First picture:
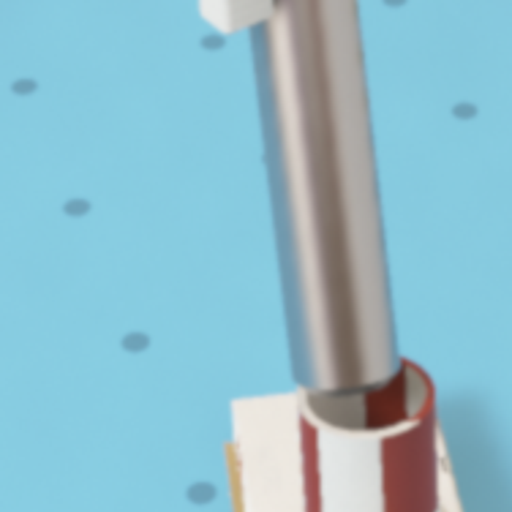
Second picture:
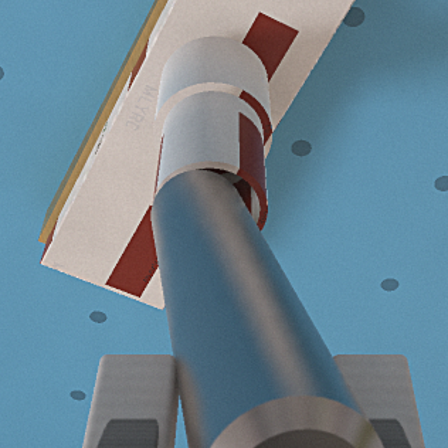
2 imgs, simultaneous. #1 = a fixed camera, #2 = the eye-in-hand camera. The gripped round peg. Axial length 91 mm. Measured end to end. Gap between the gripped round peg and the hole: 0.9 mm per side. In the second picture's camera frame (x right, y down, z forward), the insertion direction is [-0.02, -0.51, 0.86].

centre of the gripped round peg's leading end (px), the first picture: x=347, y=383
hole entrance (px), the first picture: x=365, y=393
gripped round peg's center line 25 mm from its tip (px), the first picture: x=329, y=228
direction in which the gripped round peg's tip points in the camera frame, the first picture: [0.11, 0.97, 0.20]
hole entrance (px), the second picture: x=210, y=210
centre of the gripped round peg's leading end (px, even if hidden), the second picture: x=196, y=212
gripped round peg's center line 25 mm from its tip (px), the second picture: x=211, y=254
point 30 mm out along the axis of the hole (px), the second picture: x=206, y=318
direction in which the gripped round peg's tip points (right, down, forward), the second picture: [-0.16, -0.20, 0.97]
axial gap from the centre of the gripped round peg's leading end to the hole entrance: 2.5 mm
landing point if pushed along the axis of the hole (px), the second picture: x=197, y=204
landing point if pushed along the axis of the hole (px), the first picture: x=348, y=395

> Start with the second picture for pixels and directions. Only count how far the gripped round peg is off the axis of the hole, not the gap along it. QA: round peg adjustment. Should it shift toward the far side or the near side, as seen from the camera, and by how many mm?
Far side, 1.2 mm

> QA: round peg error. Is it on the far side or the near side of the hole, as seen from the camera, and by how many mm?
Near side, 1.2 mm

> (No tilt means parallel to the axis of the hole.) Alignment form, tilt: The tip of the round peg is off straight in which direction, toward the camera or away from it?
The tip is off straight by 20° away from the camera.

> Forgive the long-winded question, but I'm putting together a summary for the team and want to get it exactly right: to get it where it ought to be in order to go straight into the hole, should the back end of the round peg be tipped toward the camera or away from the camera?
Away

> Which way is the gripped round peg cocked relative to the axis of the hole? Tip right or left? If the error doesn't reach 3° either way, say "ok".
left

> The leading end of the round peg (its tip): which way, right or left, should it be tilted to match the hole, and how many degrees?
Right, 7°

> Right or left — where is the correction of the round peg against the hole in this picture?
Right

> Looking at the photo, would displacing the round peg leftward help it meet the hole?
No
